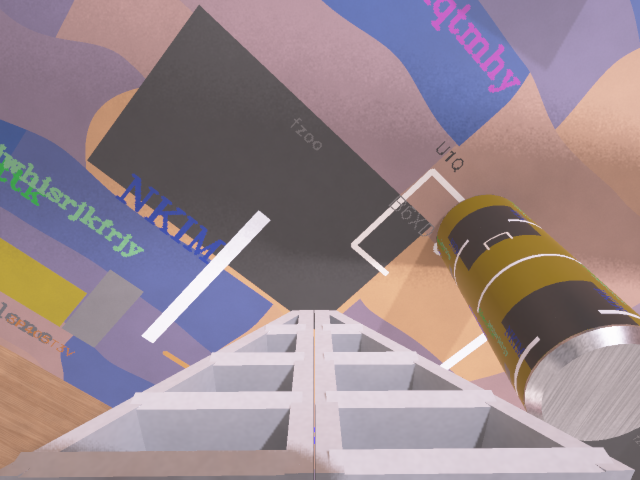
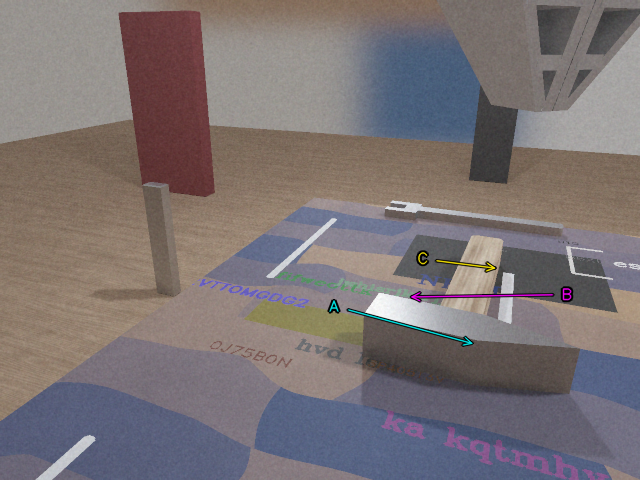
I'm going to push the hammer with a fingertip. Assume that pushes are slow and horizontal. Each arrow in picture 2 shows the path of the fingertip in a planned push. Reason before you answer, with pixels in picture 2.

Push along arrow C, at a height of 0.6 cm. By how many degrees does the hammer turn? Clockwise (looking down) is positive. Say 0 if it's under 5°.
Center of mass: (448, 335)
Path: (436, 260) to (494, 268)
Looking along the push, its line passes 13.8 cm left of the center of mass.
Pushing on the left turns it clockwise.
Answer: 16
